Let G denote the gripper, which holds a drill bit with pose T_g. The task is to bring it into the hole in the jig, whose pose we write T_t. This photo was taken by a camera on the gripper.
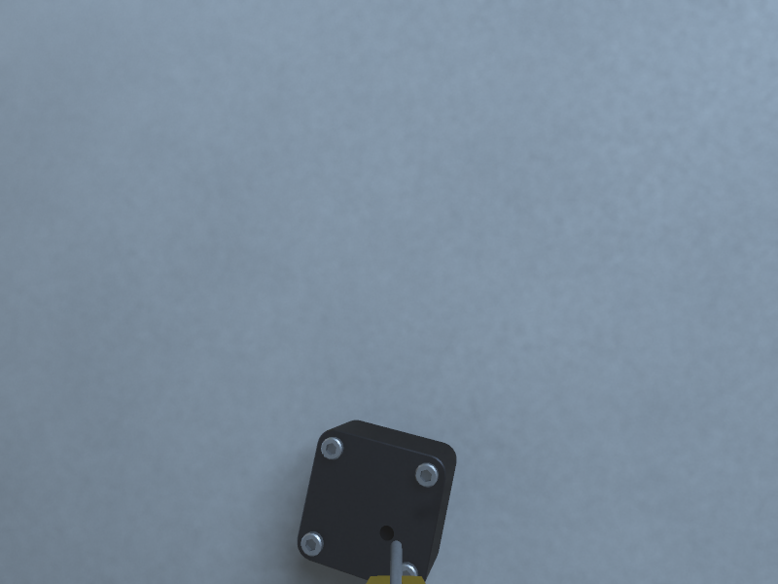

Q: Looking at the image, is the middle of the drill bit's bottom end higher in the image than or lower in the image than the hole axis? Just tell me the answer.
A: higher
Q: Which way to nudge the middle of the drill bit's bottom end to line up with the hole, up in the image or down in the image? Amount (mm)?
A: down, 1.6 mm
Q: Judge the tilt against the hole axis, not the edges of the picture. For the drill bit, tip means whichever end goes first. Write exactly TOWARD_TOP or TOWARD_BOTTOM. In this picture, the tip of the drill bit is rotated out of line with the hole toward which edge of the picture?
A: TOWARD_TOP
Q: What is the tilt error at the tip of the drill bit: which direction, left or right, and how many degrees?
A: Left, 14°
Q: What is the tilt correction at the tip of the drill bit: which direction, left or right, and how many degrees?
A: Right, 14°
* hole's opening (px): (386, 533)
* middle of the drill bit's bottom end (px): (396, 545)
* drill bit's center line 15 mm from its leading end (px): (396, 575)
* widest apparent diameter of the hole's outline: 16 px
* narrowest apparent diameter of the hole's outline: 14 px
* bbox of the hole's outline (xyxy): [379, 525, 393, 540]
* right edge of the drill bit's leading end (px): (401, 545)
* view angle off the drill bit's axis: 25°
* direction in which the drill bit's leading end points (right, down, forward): [0.00, 0.00, 1.00]
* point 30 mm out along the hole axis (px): (354, 573)
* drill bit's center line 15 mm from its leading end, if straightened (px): (380, 567)
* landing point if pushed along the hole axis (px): (407, 529)
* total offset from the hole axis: 6.5 mm
